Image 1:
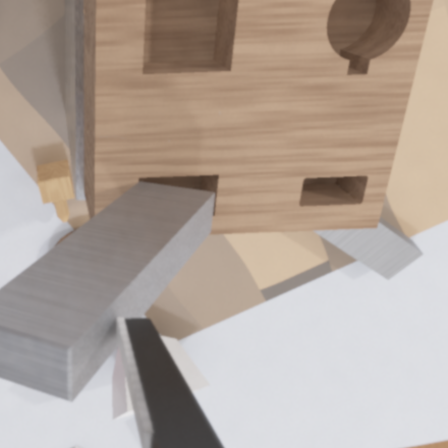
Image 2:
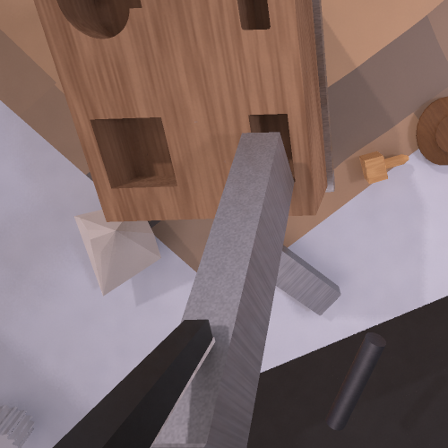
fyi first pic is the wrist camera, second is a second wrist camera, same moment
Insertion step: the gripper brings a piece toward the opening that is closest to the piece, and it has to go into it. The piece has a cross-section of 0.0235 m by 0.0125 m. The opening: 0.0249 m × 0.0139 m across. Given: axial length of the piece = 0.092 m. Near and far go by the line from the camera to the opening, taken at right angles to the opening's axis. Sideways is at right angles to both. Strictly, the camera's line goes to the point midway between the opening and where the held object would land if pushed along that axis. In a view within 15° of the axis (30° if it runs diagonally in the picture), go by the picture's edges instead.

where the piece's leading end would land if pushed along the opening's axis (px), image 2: [274, 154]
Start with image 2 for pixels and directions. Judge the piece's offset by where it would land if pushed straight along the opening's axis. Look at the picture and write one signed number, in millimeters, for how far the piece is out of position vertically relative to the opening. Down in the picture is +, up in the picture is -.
+2 mm
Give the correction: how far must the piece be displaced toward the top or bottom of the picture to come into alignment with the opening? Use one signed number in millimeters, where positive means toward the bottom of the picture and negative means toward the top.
-2 mm
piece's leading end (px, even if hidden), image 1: [175, 205]
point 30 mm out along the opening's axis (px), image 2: [248, 168]
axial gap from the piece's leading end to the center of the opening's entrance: 6 mm
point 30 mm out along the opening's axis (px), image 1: [200, 237]
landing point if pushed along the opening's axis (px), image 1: [171, 198]
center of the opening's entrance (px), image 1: [177, 197]
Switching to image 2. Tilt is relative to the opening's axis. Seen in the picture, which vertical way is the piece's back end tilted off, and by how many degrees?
Down, 30.9°
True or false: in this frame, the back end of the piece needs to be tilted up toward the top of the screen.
True
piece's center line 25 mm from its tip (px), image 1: [145, 234]
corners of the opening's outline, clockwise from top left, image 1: [138, 177], [219, 174], [214, 216], [136, 219]
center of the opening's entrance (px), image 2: [272, 149]
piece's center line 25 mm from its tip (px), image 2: [257, 212]
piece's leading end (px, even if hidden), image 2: [270, 158]
